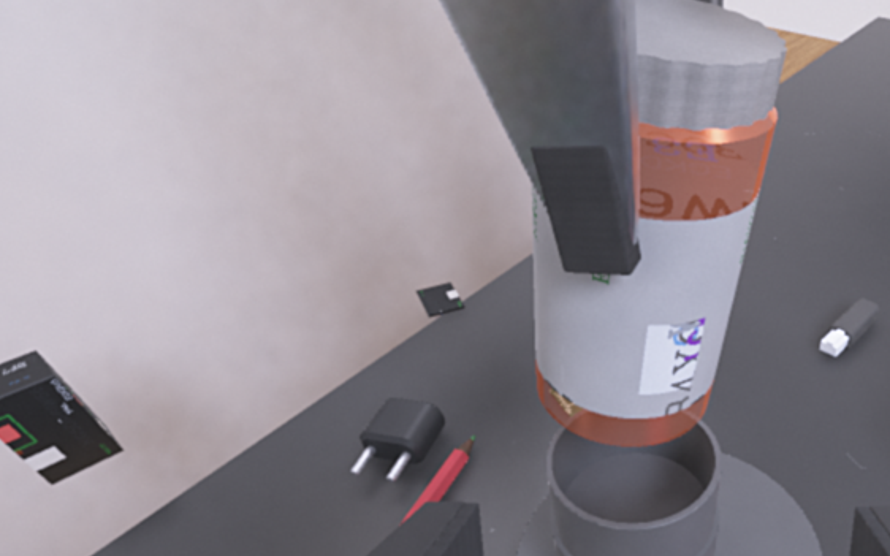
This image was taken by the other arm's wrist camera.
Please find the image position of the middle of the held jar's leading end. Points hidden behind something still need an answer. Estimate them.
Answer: [623, 388]
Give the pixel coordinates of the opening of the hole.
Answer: [634, 456]
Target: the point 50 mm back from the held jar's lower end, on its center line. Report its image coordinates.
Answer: [638, 256]
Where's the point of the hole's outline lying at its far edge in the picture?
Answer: [632, 400]
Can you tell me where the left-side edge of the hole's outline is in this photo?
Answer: [551, 458]
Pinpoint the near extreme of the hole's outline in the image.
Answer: [636, 523]
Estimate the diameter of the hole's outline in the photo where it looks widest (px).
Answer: 164 px
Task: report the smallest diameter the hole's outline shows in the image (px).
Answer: 122 px
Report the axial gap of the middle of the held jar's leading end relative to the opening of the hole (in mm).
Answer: 29.0 mm
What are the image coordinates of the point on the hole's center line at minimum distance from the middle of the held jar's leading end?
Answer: [633, 399]
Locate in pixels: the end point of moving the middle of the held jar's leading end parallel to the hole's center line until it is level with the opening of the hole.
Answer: [626, 446]
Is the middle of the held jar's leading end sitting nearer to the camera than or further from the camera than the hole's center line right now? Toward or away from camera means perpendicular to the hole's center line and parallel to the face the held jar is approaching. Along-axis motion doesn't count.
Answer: Further
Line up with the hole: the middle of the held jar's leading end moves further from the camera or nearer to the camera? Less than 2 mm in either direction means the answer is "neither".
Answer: Nearer
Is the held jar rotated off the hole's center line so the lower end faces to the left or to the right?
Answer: Left
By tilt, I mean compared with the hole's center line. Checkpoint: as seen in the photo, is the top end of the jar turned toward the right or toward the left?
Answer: right
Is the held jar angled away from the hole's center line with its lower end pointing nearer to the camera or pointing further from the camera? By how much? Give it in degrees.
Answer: Nearer, 1°
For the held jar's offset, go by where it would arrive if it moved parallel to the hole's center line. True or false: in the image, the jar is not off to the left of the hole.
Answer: False
